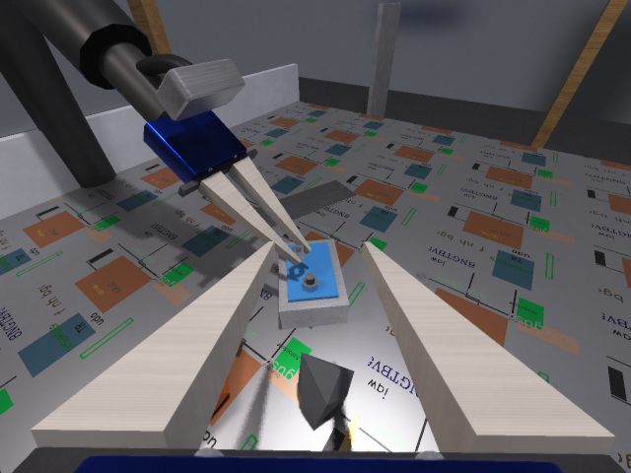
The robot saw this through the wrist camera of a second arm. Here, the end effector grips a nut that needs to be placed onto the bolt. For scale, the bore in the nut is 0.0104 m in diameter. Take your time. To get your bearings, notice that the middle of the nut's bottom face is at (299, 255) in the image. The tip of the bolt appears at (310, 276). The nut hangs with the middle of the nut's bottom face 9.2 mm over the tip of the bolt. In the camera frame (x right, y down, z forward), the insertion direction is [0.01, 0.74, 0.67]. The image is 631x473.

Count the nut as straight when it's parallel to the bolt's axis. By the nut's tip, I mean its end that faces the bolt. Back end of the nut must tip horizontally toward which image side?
Right

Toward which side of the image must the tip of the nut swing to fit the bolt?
Left

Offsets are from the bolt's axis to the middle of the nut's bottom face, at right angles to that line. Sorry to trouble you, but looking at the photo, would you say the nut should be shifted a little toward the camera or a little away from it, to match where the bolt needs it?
toward

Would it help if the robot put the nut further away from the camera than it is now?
No
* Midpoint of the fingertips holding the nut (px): (303, 257)
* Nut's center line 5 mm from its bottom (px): (297, 253)
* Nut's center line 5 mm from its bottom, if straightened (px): (299, 252)
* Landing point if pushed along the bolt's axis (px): (300, 261)
